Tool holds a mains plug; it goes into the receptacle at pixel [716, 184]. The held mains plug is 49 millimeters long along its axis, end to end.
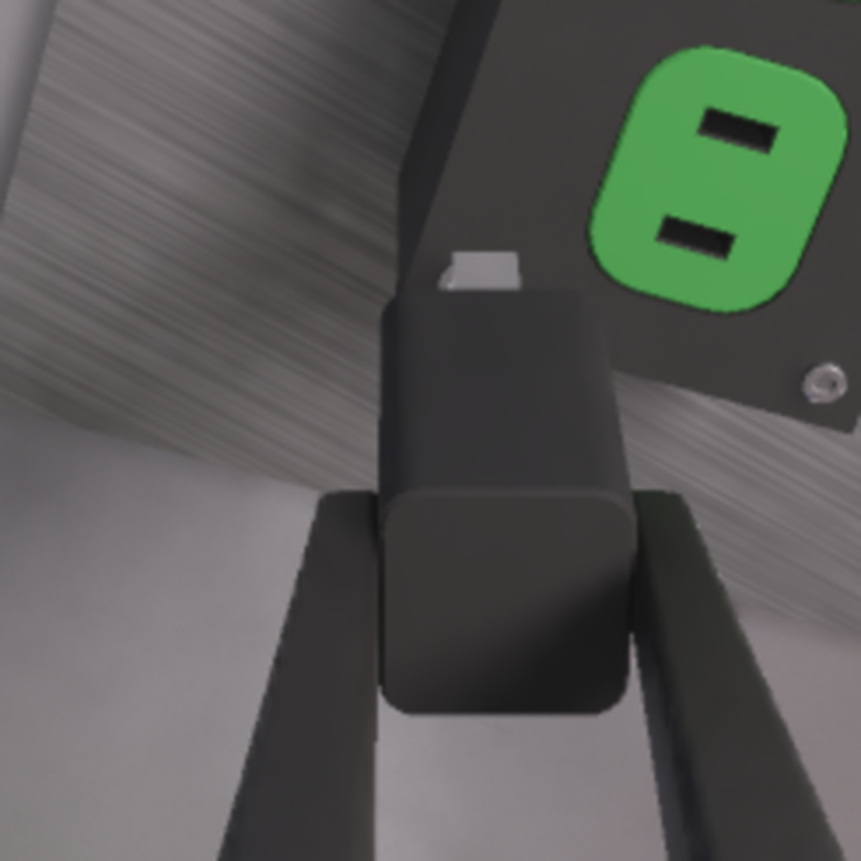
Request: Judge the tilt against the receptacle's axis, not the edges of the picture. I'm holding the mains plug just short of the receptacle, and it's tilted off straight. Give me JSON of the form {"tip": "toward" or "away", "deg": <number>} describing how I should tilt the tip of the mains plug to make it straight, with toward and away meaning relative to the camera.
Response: {"tip": "away", "deg": 2}

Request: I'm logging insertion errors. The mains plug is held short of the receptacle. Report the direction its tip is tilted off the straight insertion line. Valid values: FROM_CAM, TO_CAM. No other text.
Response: TO_CAM

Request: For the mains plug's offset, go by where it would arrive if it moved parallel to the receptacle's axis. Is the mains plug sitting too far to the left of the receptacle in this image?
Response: Yes

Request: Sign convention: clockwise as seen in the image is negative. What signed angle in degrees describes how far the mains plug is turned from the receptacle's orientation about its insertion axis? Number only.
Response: 17

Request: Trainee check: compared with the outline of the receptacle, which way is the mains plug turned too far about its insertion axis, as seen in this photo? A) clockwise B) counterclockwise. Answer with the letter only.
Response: B

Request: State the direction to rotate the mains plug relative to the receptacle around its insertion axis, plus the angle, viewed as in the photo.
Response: clockwise, 17°

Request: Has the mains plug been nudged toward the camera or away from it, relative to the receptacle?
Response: Away from it

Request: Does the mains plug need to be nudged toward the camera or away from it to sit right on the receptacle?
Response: Toward it

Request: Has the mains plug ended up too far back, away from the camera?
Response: Yes
